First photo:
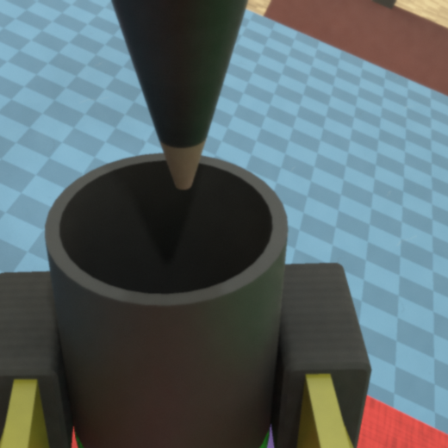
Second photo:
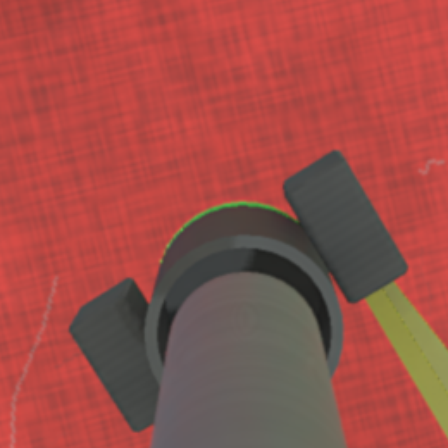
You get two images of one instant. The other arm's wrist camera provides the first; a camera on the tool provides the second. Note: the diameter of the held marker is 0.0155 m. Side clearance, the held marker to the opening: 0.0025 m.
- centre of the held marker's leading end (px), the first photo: (183, 184)
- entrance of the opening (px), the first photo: (164, 220)
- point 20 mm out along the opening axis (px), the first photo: (158, 27)
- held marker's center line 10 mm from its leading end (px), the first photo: (181, 95)
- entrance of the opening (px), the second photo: (243, 334)
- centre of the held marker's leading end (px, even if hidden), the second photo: (243, 304)
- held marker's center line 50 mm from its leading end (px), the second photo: (246, 412)
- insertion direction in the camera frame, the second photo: [0.07, -0.29, 0.96]
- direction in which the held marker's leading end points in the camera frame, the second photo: [0.07, -0.29, 0.95]
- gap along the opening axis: 2 mm
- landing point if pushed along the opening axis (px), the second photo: (243, 301)
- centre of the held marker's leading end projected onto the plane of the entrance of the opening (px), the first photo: (183, 198)
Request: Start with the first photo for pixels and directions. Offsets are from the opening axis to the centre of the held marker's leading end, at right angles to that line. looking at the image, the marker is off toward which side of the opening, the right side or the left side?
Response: the right side
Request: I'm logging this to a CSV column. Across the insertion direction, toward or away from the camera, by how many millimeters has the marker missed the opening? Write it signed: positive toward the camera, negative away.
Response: -3
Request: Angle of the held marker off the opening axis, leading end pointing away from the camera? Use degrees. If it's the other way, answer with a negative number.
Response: 0
